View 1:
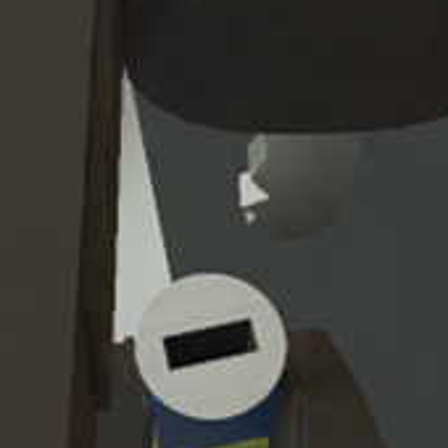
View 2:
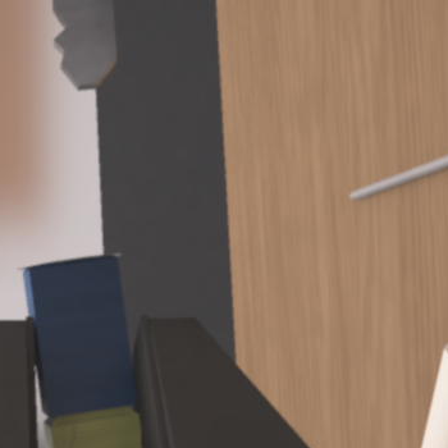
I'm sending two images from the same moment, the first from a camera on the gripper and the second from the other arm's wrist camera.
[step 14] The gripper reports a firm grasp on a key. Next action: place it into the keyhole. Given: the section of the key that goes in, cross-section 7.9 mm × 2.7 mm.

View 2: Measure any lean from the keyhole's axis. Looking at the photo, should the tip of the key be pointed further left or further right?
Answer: It should be pointed further right.

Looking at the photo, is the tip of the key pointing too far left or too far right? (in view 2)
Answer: It's pointing too far left.

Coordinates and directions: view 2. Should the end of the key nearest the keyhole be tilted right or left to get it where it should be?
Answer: right

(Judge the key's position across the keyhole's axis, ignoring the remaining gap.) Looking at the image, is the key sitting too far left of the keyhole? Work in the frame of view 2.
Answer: No

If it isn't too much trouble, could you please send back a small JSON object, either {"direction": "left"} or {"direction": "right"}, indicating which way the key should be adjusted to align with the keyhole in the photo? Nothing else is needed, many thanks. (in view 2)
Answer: {"direction": "left"}

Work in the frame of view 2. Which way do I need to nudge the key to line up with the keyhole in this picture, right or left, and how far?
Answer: Left, 5 mm

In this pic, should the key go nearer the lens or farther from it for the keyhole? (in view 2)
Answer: Nearer

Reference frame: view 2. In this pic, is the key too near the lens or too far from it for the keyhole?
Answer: Too far
